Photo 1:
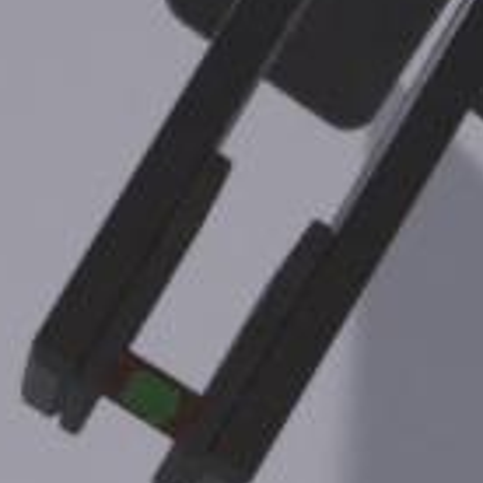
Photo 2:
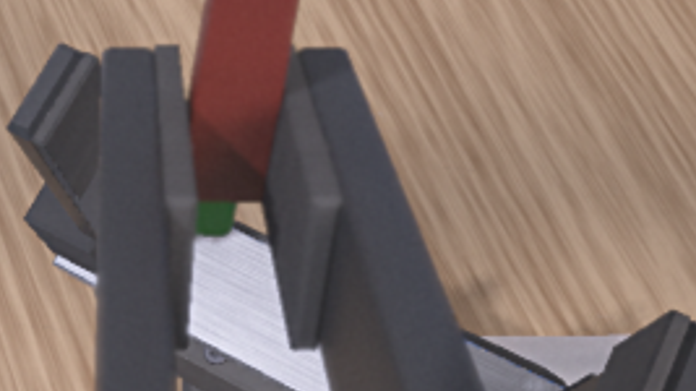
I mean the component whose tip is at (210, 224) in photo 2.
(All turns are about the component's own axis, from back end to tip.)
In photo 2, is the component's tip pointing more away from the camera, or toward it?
Away

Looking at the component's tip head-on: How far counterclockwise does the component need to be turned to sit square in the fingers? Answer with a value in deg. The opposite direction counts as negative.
0

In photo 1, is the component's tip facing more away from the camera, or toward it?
Toward
